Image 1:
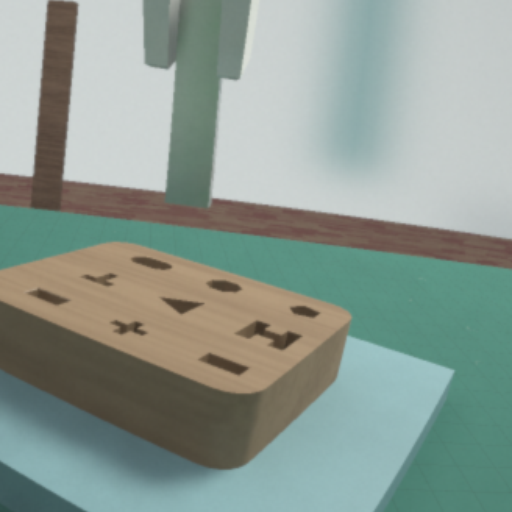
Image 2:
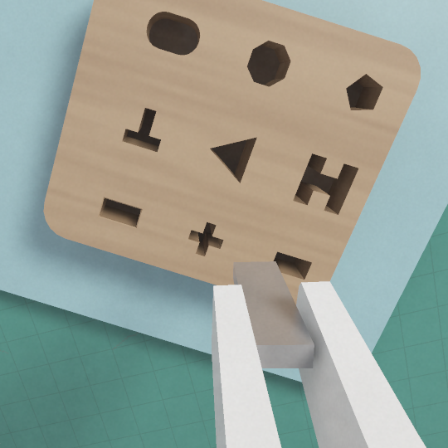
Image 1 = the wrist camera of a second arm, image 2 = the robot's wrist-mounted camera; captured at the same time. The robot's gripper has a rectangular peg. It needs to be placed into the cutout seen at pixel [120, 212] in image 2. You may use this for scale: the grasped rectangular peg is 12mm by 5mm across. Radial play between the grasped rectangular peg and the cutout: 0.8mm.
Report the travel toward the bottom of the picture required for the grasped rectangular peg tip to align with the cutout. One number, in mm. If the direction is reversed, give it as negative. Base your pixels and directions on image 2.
-8

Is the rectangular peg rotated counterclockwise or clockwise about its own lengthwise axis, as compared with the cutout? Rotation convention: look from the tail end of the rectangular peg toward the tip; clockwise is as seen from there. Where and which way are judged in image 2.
counterclockwise

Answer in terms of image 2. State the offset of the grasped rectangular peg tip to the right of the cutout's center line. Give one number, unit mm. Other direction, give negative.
42

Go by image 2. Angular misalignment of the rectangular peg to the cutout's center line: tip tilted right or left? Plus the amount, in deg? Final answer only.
right, 2 degrees

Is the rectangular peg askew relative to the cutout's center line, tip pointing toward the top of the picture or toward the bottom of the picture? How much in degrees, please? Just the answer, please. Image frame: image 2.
down, 1 degree
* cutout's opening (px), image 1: [47, 296]
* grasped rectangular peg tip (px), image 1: [187, 204]
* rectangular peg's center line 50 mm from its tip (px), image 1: [202, 18]
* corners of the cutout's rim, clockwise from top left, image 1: [24, 292], [38, 287], [70, 300], [56, 304]
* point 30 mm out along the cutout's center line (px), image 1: [55, 203]
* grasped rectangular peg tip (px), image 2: [254, 270]
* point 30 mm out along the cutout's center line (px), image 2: [111, 232]
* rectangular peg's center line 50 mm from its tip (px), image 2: [275, 337]
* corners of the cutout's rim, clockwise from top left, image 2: [104, 198], [141, 209], [135, 227], [99, 216]
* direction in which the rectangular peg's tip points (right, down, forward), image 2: [0.13, -0.34, 0.93]
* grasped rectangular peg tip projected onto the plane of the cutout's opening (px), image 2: [240, 237]
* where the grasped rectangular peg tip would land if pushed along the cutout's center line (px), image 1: [168, 336]
